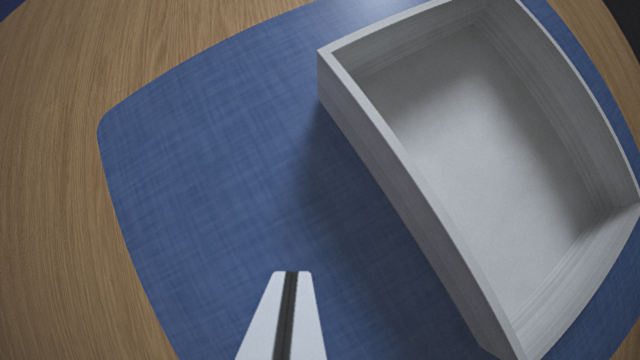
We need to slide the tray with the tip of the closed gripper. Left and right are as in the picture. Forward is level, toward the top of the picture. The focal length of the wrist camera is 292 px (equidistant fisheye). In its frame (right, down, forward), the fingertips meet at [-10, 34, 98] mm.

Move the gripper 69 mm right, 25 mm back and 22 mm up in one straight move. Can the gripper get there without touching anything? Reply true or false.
true

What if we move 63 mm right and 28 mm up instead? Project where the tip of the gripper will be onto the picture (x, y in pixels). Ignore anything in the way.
[503, 276]
